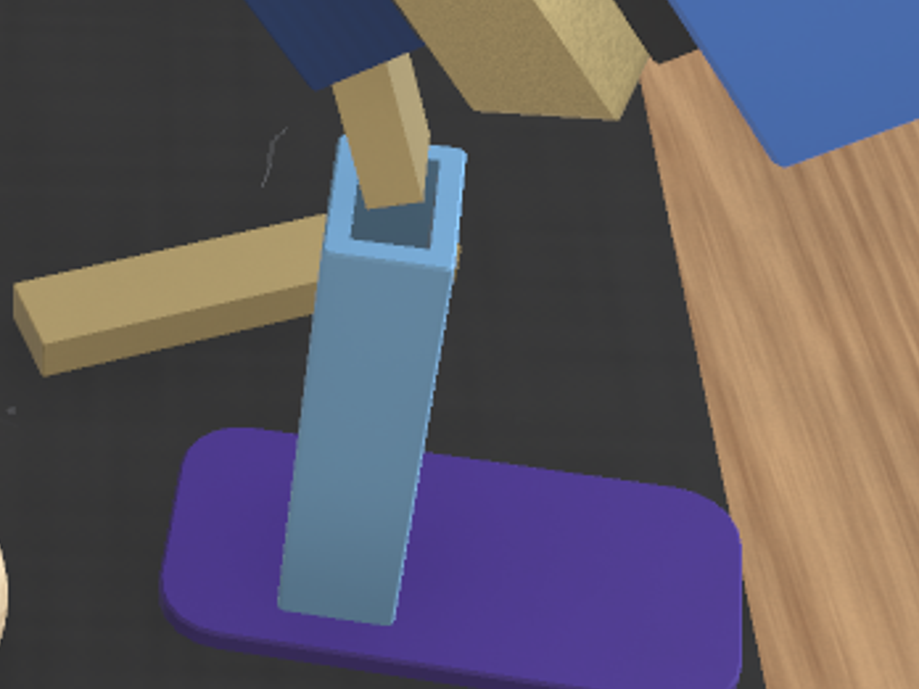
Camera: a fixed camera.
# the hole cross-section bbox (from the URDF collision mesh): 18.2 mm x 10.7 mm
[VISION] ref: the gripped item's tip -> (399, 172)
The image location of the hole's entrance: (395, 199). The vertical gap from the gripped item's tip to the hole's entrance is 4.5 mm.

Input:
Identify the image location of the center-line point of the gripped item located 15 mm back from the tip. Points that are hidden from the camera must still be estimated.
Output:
(374, 81)
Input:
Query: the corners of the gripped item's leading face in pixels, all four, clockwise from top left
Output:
(375, 144), (430, 136), (423, 202), (367, 210)
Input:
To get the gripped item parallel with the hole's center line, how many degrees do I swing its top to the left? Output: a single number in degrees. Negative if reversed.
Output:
-19
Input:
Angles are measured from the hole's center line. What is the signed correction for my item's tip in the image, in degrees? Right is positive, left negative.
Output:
-19°
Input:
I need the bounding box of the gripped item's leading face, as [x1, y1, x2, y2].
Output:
[367, 136, 430, 210]
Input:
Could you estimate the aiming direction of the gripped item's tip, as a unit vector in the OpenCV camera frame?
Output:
[0.31, 0.77, 0.56]
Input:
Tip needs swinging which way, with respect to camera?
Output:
Away from the camera.
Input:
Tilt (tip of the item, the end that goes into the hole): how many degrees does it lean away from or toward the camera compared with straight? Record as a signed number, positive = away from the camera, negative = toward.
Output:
-4°
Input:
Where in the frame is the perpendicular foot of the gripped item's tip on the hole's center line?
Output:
(399, 174)
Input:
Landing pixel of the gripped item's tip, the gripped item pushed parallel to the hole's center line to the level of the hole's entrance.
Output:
(395, 197)
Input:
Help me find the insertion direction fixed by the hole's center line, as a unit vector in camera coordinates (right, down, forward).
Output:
[0.01, 0.72, 0.70]
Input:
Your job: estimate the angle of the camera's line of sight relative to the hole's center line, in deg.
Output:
49°
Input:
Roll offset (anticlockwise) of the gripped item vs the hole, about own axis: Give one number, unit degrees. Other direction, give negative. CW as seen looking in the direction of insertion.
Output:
1
